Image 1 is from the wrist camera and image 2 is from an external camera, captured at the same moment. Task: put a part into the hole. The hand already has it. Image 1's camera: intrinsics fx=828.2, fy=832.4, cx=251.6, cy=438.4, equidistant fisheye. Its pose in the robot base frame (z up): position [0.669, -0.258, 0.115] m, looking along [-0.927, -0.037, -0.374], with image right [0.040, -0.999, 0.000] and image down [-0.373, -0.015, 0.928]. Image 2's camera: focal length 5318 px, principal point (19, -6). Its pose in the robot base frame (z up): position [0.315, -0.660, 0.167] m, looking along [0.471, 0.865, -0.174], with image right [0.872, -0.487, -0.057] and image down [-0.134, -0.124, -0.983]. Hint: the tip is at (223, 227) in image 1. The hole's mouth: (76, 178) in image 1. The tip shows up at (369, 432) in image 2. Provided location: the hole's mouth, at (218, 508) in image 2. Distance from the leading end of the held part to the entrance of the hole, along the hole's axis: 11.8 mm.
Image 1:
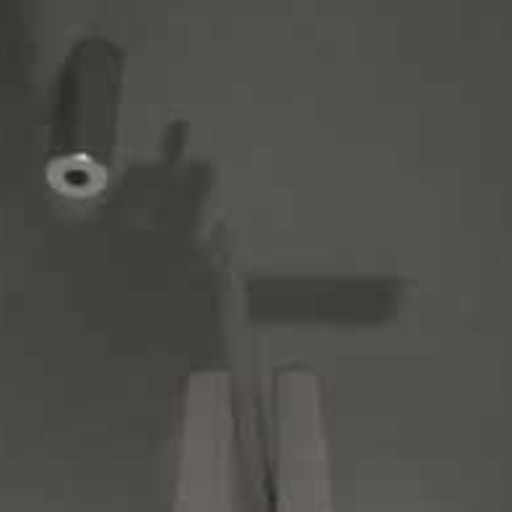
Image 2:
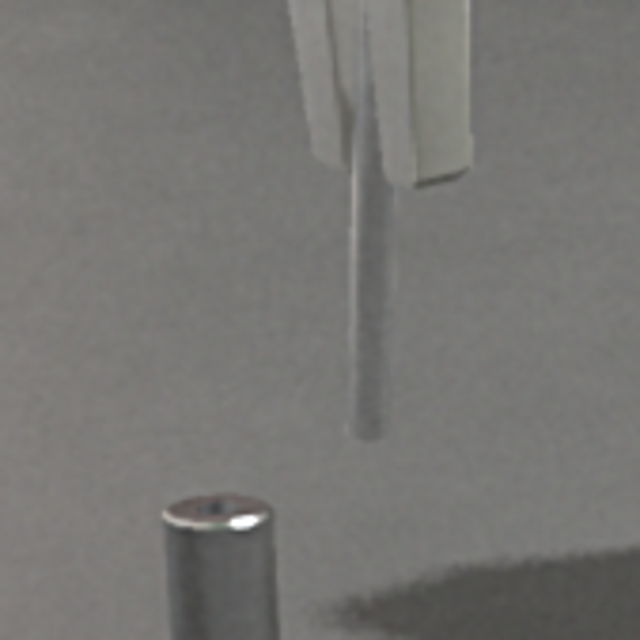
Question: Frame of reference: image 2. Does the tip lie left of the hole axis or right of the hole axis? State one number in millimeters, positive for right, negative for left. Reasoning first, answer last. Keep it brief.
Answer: Tip at (369, 432), hole at (218, 508)
Gap along the axis ≈ 11.8 mm
Pushed straight in, it lands at (375, 557)
Its miss has a component of 154.4 px right
Scale that way ≈ 10.63 px/mm
Offset = 154.4 / 10.63 = 14.5 mm
Final answer: +14.5
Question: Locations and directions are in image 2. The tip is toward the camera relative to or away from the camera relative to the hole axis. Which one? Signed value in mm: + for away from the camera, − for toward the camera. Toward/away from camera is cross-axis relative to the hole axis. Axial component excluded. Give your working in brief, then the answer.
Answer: Image 2: tip at (369, 432), hole at (218, 508)
Image 1: tip at (223, 227), hole at (76, 178)
Let g be the gap along the axis, d the offset away from image 2's camera, and s the offset to the right in image 2
s ≈ 14.5 mm
In image 2 it looks 6.2 mm out along the axis: 0.96 g + 0.27 d = 6.2
In image 1 it looks 22.6 mm across the axis (right is positive): -0.95 d + 0.31 s = 22.6
Solving: g = 11.8 mm, d = -19.1 mm
Final answer: -19.1
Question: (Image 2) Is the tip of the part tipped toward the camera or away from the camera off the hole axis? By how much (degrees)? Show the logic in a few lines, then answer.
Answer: If it were straight, the part would be seen about 75° from end-on
It's seen about 69° from end-on
Its tail end leans 75 - 69 = 6° toward the camera, so its tip points away from the camera
Final answer: away, 6°
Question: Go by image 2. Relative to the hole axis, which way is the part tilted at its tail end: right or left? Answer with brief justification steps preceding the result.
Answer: Tip at (369, 432)
30 mm back along its center line: (375, 121)
If it were straight, that would be at (354, 113)
The difference has a component of 20.6 px right
At about 11.05 px/mm, that's 20.6 / 11.05 = 1.9 mm
Its tail end leans asin(1.9 / 30) = 4° that way, so its tip points left
Final answer: right
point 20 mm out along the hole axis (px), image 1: (62, 281)
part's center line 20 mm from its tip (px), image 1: (238, 345)
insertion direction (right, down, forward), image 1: [0.00, -0.93, 0.37]
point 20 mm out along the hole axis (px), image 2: (207, 305)
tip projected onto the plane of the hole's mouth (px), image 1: (224, 167)
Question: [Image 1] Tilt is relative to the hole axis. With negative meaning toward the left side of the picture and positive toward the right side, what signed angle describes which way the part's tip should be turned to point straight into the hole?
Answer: +7°
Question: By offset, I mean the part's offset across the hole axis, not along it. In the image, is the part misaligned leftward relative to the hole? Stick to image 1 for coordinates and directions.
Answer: No
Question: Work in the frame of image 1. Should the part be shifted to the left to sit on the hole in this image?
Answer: Yes
